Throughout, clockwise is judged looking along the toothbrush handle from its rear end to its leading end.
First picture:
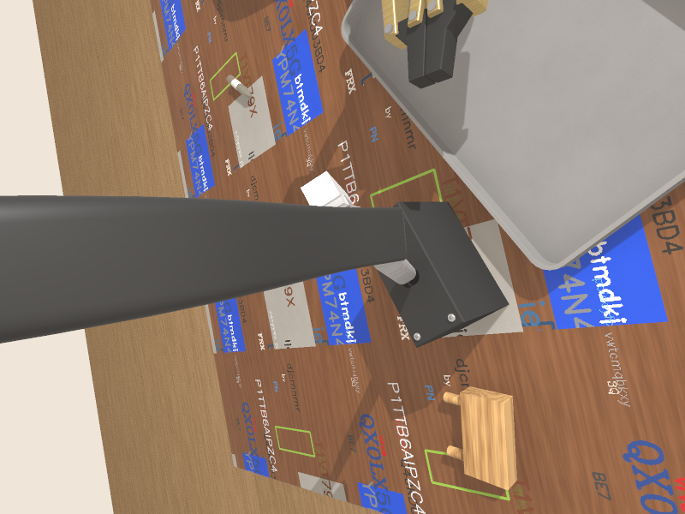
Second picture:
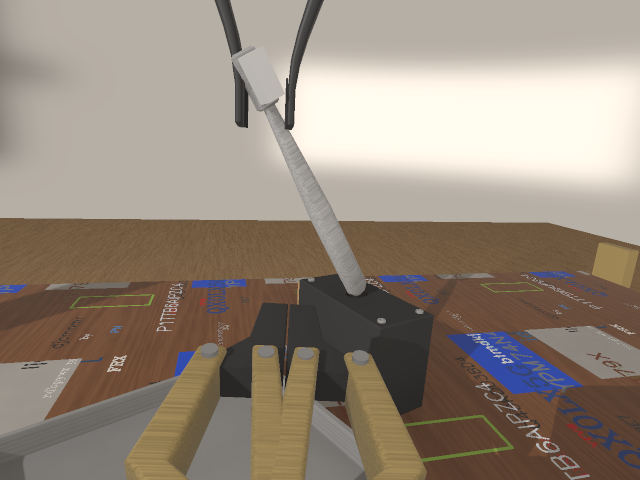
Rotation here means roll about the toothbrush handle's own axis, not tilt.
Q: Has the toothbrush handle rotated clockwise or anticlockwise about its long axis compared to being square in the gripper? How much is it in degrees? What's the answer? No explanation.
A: 34 deg anticlockwise
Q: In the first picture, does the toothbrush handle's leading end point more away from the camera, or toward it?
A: Away
